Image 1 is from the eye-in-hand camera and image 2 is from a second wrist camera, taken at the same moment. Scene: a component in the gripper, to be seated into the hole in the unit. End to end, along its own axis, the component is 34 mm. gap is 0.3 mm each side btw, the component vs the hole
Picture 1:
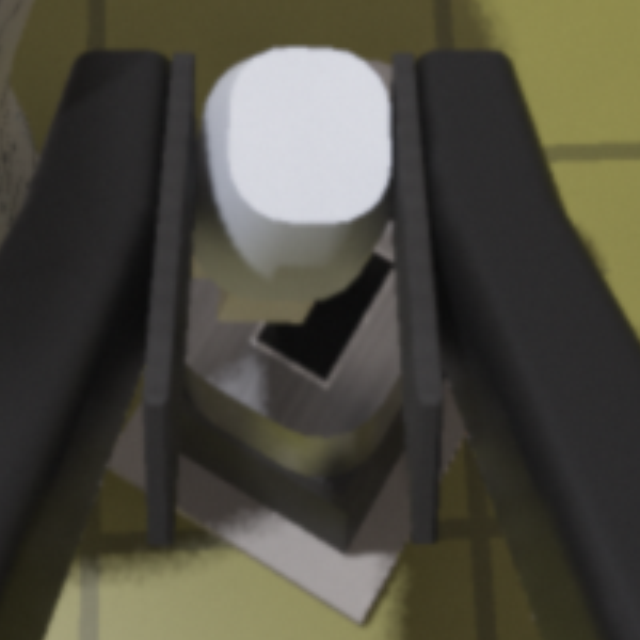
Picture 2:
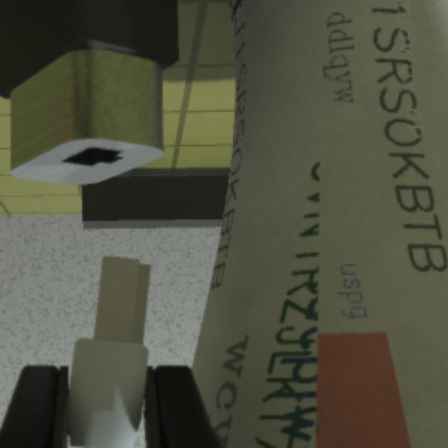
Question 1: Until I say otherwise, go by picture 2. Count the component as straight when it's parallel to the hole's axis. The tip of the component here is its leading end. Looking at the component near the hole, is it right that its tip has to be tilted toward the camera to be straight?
Yes
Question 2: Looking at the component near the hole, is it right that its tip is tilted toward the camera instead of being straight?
No
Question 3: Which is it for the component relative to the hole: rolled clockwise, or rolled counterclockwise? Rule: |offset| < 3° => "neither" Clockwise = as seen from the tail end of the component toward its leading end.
counterclockwise
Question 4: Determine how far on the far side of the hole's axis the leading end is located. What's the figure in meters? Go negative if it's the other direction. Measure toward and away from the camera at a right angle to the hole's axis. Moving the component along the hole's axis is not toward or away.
-0.002
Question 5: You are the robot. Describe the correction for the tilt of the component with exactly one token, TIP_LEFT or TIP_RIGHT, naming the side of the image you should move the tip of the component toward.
TIP_LEFT
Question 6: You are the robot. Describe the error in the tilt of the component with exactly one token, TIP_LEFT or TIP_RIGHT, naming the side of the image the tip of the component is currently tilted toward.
TIP_RIGHT
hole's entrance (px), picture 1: [326, 301]
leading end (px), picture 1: [260, 248]
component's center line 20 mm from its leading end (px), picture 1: [287, 185]
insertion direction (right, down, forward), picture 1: [0.00, 0.48, 0.88]
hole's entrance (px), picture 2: [91, 156]
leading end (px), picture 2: [120, 263]
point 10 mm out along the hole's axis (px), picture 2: [91, 208]
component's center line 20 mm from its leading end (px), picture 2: [108, 372]
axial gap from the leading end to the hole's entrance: 0.021 m
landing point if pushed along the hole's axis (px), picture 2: [119, 154]
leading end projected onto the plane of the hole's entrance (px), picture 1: [266, 319]
